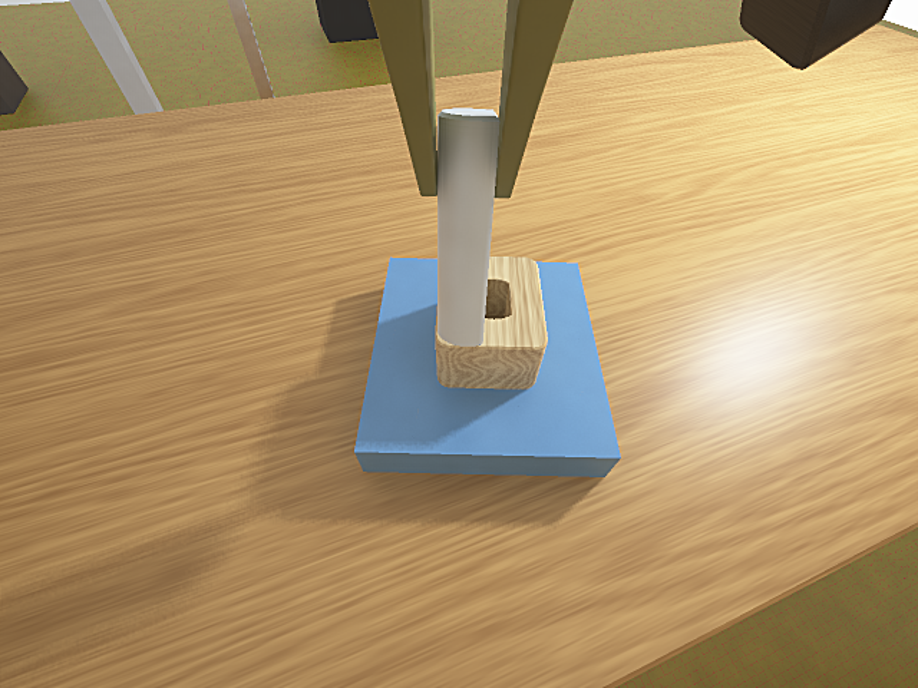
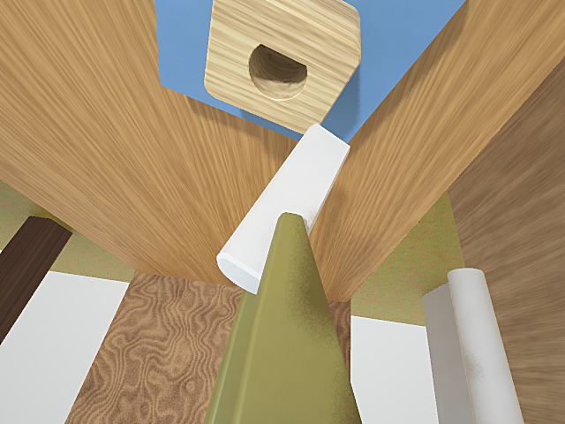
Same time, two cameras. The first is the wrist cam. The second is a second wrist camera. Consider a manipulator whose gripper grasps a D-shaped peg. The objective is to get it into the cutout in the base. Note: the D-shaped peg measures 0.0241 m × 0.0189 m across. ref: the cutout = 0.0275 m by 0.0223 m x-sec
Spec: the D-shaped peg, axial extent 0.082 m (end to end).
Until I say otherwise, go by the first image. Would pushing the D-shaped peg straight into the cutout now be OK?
Not yet. Swing the D-shaped peg's tail end 18 degrees toward the camera, pivoting on its tip. Shift the D-shaped peg 11 mm right and 36 mm away from the camera. Then guide it straight in.
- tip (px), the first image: (465, 332)
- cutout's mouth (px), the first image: (493, 298)
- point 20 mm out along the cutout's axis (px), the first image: (496, 268)
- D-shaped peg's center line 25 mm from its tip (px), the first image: (468, 278)
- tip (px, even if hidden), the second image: (327, 142)
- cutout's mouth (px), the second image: (277, 73)
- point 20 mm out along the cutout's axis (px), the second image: (270, 99)
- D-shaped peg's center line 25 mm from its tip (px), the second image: (309, 172)
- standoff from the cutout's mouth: 15 mm
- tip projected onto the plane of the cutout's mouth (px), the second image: (328, 123)
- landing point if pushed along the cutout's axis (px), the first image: (464, 352)
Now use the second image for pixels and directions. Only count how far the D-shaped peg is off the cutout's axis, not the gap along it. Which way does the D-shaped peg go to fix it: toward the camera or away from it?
Toward the camera, 23 mm.
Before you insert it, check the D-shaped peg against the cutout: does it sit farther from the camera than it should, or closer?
Farther
